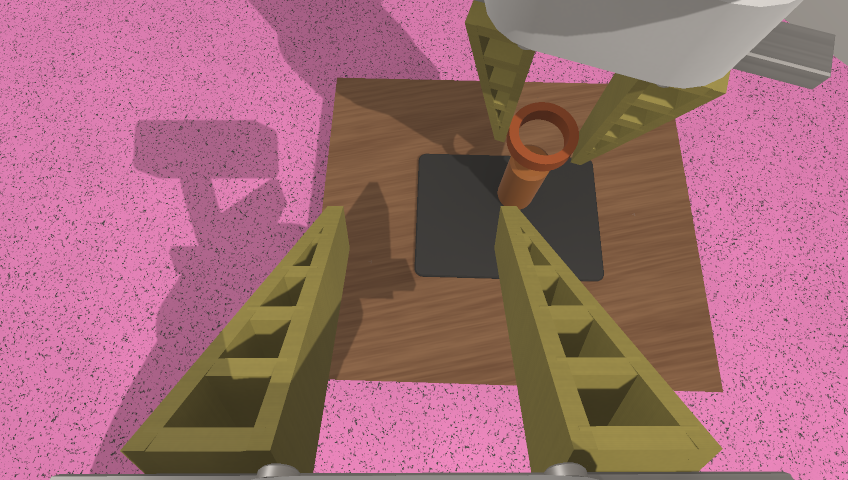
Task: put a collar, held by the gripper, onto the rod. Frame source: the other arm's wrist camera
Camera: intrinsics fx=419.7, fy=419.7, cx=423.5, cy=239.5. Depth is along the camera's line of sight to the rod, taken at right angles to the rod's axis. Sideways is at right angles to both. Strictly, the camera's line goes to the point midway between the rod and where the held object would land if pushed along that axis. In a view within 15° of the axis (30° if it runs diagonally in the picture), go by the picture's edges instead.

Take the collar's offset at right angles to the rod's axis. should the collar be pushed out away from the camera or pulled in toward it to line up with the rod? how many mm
pulled in toward the camera, 3.5 mm

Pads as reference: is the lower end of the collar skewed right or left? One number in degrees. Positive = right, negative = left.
0

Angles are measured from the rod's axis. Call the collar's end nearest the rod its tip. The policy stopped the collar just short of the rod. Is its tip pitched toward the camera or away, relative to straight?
Its tip is pitched away from the camera.

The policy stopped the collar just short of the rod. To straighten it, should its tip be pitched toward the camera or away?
Its tip should be pitched toward the camera.

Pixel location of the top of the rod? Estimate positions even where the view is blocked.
(531, 160)

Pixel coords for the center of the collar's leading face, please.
(539, 141)

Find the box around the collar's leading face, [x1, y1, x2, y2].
[506, 111, 573, 171]

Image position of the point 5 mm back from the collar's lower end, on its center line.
(542, 135)

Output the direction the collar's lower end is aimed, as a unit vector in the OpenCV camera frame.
[0.02, 0.26, 0.96]

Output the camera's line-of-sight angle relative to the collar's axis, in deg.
31

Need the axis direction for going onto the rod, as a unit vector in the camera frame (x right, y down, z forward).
[0.00, 0.30, 0.95]

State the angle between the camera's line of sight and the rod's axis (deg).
31

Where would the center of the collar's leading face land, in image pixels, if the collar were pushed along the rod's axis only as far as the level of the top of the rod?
(533, 154)
